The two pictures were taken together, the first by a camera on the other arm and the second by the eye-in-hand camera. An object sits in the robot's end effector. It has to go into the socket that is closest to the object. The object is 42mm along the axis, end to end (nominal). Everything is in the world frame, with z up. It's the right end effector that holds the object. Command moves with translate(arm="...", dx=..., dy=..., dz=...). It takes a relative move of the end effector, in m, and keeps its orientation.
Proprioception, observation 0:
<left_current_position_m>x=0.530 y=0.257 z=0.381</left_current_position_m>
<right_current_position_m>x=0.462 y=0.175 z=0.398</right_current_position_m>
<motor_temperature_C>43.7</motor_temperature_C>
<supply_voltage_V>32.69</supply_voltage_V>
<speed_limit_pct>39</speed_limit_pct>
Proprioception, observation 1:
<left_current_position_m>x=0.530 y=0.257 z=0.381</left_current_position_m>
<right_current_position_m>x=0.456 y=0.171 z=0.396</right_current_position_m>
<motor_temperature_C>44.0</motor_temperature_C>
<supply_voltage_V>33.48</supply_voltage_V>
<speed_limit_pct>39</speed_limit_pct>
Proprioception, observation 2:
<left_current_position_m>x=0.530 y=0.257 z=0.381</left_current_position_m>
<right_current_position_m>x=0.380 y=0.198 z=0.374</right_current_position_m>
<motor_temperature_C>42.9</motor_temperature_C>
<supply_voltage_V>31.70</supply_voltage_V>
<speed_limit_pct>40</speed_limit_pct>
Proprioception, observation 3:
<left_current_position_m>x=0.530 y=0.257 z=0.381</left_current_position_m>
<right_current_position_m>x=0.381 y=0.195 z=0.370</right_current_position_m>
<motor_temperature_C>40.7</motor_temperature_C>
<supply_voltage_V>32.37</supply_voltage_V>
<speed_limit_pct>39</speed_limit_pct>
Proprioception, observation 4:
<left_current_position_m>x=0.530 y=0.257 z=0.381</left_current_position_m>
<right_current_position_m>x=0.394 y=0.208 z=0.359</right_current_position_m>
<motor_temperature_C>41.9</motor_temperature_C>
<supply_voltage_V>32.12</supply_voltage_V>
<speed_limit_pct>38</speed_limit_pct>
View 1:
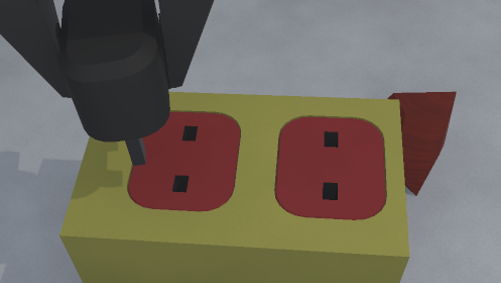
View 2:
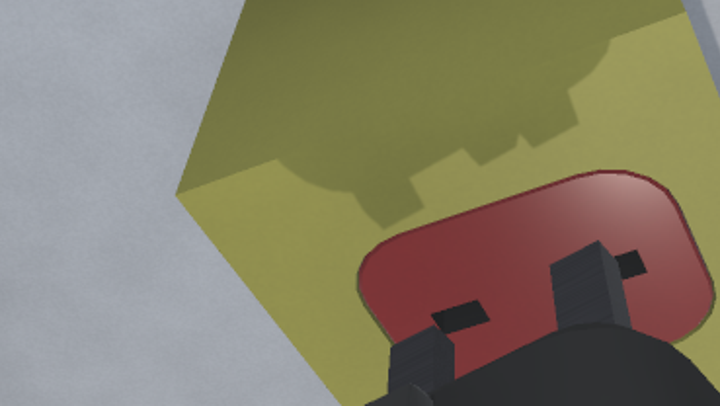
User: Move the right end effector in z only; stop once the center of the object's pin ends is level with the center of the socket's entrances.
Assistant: translate(arm="right", dx=0.000, dy=0.000, dz=-0.011)
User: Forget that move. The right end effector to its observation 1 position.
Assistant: translate(arm="right", dx=0.062, dy=-0.037, dz=0.037)
